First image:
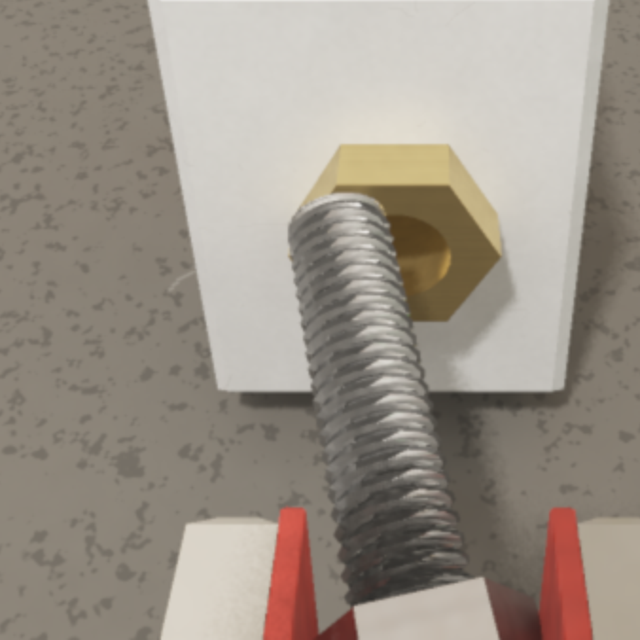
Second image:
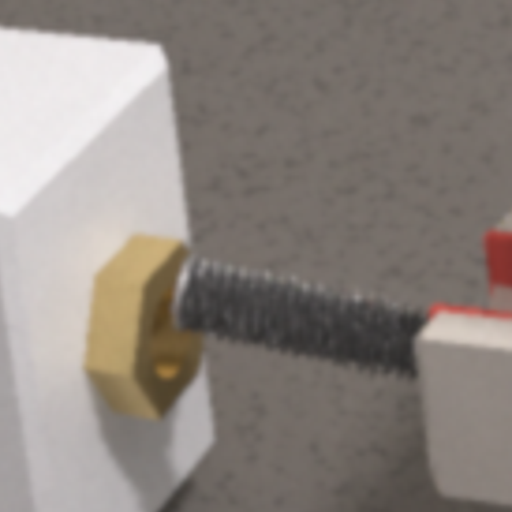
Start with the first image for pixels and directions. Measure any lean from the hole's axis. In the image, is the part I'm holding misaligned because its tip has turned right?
No
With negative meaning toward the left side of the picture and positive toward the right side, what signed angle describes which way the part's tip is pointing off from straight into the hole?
-14°
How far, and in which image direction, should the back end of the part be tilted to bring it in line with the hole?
14° to the left
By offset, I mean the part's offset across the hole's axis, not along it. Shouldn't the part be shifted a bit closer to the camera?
No
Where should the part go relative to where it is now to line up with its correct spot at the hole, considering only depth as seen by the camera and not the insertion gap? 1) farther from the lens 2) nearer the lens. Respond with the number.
1
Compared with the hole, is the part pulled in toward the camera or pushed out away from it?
Pulled in
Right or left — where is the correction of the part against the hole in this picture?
Right
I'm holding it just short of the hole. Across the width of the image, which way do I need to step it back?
To the right.
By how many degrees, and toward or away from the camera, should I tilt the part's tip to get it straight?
12 degrees, away from the camera.
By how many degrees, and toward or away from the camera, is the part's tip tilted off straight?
12 degrees, toward the camera.
